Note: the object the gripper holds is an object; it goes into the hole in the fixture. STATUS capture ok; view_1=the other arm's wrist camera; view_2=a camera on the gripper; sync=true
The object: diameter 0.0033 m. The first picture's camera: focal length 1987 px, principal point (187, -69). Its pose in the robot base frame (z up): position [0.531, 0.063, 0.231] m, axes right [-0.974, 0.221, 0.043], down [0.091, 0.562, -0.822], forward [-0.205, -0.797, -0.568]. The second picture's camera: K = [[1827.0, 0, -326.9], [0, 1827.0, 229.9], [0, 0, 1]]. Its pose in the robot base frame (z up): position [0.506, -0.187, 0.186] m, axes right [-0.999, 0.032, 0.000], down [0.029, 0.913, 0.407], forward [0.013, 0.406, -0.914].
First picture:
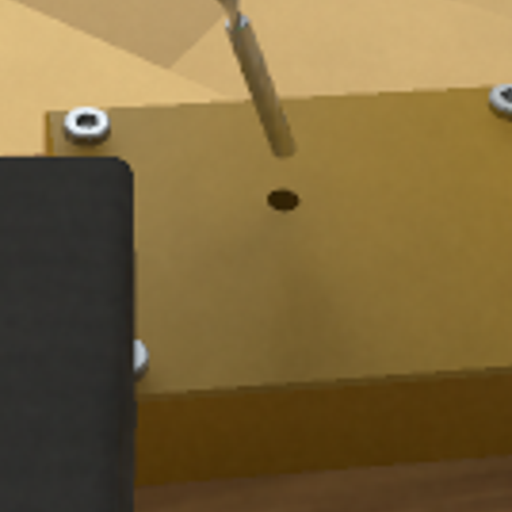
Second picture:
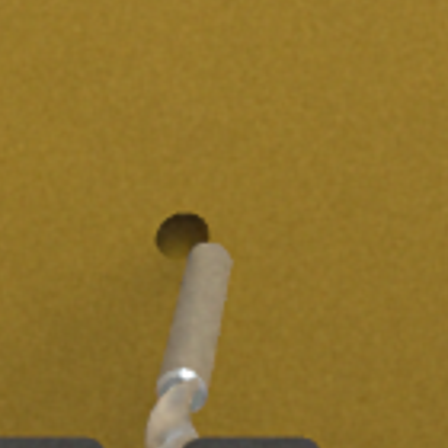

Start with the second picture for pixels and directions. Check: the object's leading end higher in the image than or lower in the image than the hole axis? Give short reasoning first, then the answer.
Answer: Leading end at (209, 260), hole at (182, 236)
Gap along the axis ≈ 7.4 mm
Pushed straight in, it lands at (184, 221)
Its miss has a component of 15.0 px toward the top of the picture
Scale that way ≈ 11.41 px/mm
Offset = 15.0 / 11.41 = 1.3 mm
Final answer: Higher
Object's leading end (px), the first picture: (285, 151)
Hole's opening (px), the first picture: (283, 200)
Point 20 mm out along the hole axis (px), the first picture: (294, 83)
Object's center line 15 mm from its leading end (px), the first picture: (254, 69)
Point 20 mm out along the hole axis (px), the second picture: (254, 352)
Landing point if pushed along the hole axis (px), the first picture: (281, 193)

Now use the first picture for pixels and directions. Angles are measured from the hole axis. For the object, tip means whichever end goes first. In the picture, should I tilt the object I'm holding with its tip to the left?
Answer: Yes

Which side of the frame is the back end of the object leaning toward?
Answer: Left
